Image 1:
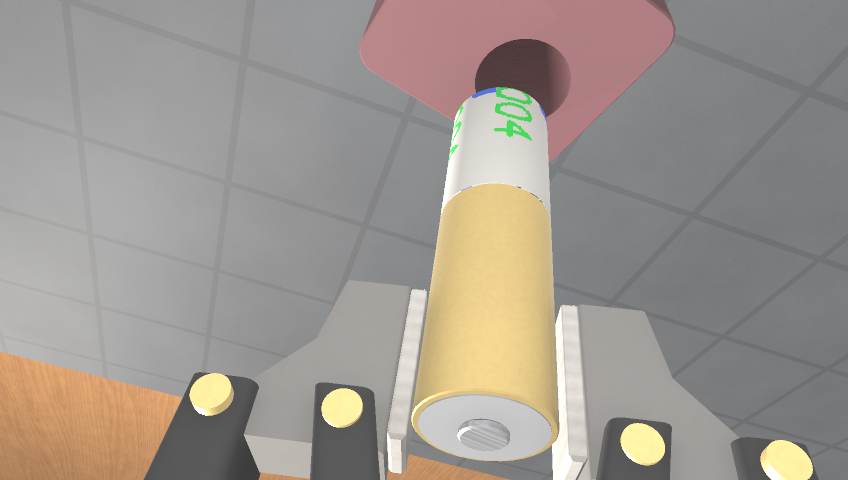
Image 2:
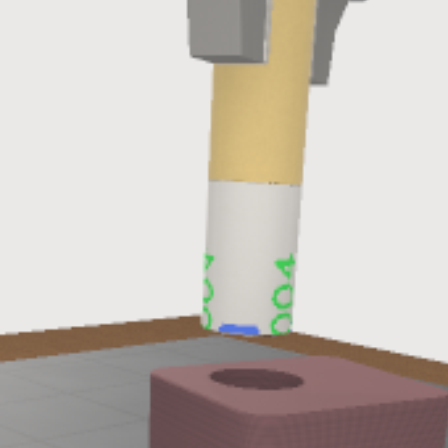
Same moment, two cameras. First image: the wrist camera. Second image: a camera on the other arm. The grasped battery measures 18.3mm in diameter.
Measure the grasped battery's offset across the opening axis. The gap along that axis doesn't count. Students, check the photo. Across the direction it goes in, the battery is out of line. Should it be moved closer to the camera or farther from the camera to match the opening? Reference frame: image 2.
Closer

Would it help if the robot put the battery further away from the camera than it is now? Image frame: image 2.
No

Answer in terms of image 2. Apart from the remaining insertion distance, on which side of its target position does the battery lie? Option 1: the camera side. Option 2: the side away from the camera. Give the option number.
2

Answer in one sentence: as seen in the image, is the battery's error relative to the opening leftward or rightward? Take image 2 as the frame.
Its error is leftward.
